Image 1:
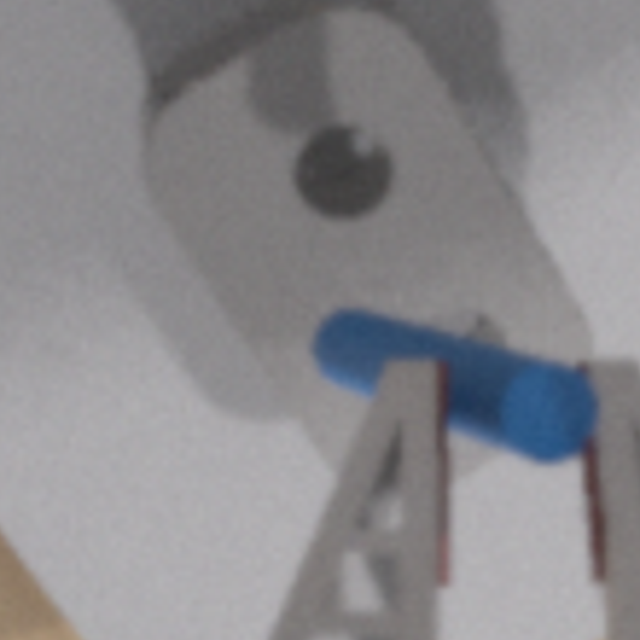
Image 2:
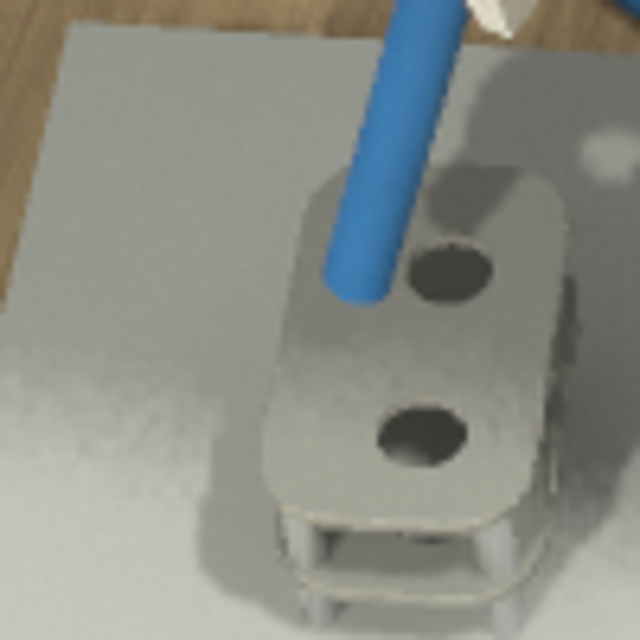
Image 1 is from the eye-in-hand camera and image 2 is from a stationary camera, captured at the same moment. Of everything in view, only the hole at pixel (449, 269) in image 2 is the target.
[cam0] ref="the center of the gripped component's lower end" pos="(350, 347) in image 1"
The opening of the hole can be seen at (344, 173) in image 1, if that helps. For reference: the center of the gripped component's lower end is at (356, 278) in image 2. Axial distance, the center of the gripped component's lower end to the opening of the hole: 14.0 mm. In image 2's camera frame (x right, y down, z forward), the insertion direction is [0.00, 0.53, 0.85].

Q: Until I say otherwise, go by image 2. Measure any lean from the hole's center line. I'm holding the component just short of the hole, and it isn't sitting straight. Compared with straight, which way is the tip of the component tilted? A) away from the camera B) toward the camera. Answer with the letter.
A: B

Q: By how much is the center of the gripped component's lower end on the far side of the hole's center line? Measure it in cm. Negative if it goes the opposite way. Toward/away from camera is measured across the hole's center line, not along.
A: -1.07

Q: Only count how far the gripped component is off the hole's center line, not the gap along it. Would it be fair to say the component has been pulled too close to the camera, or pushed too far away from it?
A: pulled

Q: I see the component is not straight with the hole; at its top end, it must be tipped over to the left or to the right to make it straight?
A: It must be tipped to the left.

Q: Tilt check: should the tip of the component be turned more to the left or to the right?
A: right
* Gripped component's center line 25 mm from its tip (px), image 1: (416, 368)
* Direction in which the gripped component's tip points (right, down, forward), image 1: [-0.31, -0.07, 0.95]
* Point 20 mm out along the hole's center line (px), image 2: (434, 171)
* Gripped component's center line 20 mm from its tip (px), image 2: (387, 168)
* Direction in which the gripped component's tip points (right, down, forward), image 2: [-0.29, 0.60, 0.75]
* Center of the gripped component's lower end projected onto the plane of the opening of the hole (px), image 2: (368, 346)
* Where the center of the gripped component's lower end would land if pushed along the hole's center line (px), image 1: (338, 304)

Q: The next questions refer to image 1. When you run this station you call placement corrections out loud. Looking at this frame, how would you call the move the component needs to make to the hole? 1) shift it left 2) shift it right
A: 2
